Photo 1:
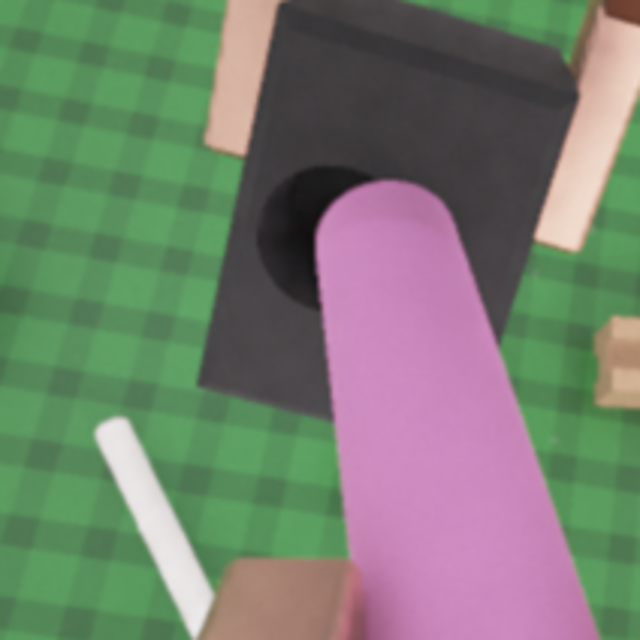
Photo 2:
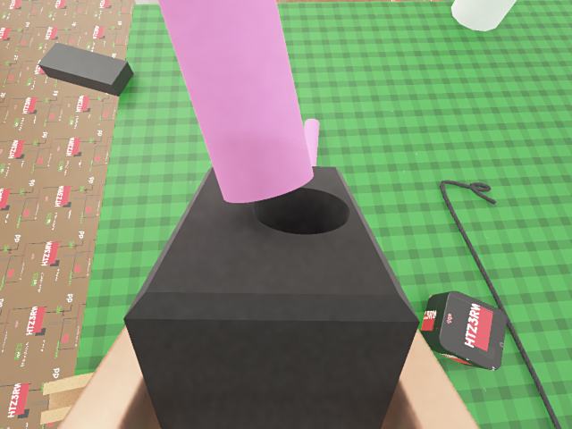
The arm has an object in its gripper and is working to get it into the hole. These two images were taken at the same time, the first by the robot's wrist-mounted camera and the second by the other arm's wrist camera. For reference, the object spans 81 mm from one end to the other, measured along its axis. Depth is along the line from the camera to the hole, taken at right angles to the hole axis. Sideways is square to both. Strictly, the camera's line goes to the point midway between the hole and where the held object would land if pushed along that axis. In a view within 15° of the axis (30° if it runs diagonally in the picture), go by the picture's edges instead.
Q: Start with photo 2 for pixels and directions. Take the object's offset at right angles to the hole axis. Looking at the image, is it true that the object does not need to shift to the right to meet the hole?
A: No
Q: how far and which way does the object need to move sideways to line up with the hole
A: 6.5 mm right
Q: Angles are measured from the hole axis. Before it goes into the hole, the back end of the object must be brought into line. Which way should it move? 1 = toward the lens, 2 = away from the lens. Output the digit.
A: 1
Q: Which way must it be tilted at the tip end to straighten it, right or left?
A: left
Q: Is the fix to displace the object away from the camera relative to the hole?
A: Yes
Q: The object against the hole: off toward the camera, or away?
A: toward the camera
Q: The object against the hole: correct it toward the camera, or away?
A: away
